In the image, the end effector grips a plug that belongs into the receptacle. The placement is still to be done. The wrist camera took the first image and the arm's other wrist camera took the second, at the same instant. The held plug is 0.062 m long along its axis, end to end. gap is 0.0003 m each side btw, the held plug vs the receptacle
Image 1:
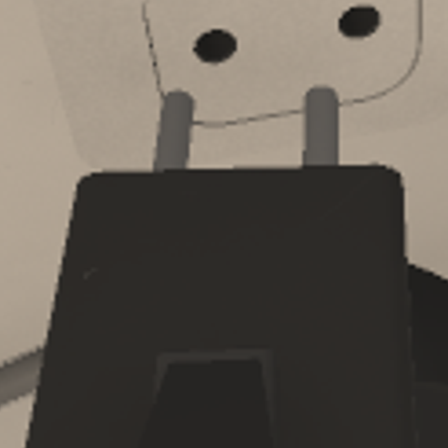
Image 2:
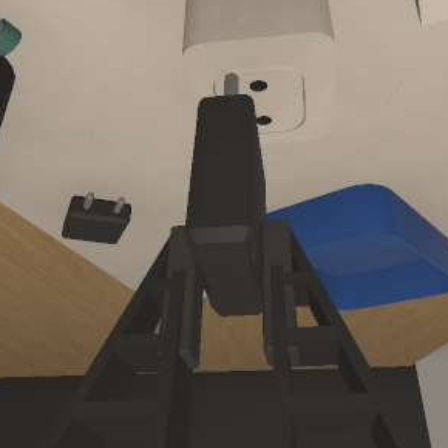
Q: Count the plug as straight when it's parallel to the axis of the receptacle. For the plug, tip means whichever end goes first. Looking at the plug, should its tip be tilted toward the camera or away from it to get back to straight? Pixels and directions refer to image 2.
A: toward
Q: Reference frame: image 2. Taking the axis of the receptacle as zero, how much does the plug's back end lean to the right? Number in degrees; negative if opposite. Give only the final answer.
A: -1.2
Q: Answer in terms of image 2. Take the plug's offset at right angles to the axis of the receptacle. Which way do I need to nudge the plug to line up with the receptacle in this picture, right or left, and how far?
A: Right, 8.1 mm
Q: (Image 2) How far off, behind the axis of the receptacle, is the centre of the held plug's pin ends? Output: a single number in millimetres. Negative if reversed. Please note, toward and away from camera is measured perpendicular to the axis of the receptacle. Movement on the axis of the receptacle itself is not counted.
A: -5.3
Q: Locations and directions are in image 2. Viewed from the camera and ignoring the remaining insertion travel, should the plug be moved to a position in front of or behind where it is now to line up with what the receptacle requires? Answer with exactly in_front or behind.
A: behind
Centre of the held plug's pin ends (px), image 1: (249, 97)
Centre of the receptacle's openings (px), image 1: (287, 34)
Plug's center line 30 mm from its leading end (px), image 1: (236, 279)
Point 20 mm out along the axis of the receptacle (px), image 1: (316, 143)
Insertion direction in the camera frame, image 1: [-0.15, -0.73, 0.67]
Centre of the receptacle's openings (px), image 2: (261, 104)
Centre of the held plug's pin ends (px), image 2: (235, 100)
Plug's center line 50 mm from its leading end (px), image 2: (231, 237)
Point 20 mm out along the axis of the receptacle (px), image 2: (263, 156)
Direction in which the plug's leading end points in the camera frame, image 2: [0.01, -0.72, 0.70]
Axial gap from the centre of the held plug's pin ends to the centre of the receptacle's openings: 2.4 mm
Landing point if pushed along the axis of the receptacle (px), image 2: (235, 95)
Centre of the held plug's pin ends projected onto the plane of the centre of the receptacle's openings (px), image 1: (247, 85)
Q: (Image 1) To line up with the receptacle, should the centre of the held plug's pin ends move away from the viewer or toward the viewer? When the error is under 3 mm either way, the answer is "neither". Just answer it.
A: Toward
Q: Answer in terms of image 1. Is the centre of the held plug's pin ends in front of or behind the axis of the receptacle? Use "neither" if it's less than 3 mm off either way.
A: Behind
